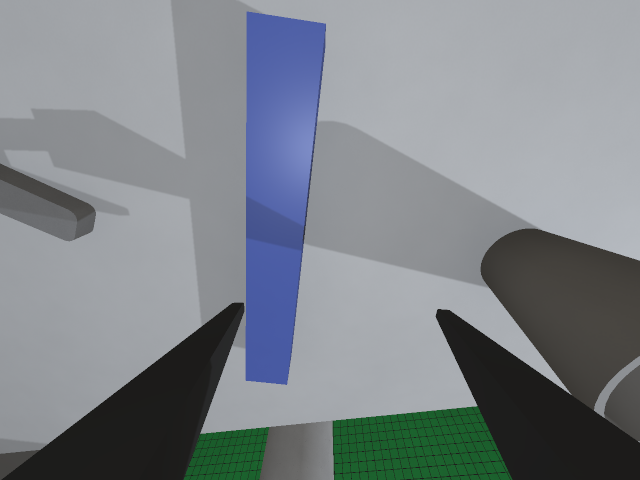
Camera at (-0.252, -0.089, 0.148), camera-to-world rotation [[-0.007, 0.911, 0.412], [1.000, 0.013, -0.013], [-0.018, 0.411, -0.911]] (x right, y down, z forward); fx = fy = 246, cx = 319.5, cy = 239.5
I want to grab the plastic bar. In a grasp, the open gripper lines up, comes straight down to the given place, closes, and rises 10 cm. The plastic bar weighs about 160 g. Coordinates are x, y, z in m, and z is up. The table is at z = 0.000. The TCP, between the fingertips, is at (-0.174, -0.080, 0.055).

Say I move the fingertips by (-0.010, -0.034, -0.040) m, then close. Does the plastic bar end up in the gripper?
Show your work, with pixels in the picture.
Open fingertips: (206, 249) and (356, 254)
Their height above the table: 0.015 m
Way in: clear.
The fingers overlap it by 0.012 m from their tips.
Width at the pads: 0.031 m
Once gripped, the pads press on it about 5° from head-on.
Weight: about 160 g
Center of mass: (277, 246), 0.003 m horizontally from the middle of where it's gripped
The pads can hold that.
Answer: Yes.

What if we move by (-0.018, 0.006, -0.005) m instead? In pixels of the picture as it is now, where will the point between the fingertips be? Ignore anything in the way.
(354, 270)
